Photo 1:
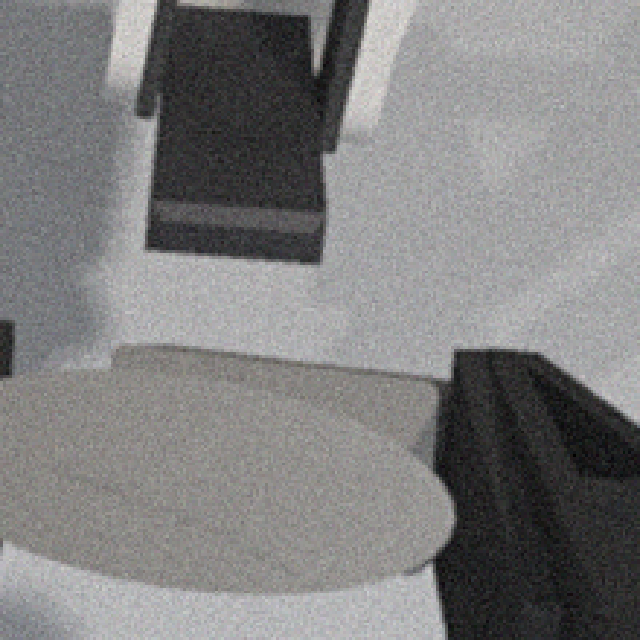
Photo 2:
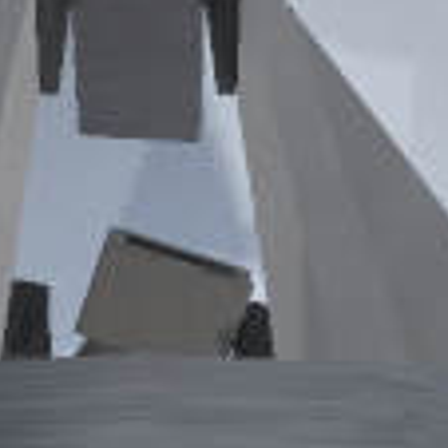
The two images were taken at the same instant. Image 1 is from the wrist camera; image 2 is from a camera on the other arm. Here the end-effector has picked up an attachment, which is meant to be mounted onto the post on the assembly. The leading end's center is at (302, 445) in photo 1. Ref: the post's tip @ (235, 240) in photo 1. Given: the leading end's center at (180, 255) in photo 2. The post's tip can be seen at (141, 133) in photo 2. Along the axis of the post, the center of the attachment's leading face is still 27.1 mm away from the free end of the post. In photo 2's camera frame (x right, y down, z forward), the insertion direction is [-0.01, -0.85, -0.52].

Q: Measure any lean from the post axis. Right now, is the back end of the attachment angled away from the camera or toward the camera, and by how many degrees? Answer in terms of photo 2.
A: Toward the camera, 33 degrees

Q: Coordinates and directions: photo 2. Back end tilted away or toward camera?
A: toward

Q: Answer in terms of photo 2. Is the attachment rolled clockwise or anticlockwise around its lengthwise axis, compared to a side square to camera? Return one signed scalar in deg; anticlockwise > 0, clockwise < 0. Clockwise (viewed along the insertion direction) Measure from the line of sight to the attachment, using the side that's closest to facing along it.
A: -3

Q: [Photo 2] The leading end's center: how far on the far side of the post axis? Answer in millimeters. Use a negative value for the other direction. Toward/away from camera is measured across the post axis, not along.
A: +1.4

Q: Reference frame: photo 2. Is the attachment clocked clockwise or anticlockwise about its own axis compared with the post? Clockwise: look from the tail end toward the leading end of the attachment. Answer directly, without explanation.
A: Anticlockwise

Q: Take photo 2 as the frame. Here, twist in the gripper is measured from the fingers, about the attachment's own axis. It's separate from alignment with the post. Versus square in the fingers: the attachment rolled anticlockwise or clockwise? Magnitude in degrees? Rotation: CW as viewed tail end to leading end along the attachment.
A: Clockwise, 3 degrees

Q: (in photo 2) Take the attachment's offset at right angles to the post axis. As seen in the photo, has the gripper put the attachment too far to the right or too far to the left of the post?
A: It has put it too far to the right.

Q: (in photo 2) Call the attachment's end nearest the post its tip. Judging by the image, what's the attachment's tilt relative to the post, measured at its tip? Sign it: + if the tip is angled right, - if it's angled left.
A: 18°

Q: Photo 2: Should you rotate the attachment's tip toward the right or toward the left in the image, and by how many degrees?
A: Toward the left, 18°

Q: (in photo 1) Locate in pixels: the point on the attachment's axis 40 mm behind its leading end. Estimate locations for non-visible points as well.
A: (180, 477)

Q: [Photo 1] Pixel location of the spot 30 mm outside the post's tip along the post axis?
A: (233, 442)

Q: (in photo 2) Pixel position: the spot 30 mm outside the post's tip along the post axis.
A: (143, 274)

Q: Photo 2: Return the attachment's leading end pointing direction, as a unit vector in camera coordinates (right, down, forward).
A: [0.31, -0.95, 0.02]

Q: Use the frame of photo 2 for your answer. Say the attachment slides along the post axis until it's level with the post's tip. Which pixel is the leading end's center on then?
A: (182, 126)

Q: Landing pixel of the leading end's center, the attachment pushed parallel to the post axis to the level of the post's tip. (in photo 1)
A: (293, 263)

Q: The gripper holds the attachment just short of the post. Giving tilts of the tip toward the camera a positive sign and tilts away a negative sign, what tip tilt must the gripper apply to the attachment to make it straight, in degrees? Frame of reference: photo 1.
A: +35°

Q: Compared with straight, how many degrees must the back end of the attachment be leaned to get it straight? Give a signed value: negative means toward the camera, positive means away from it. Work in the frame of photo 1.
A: +35°
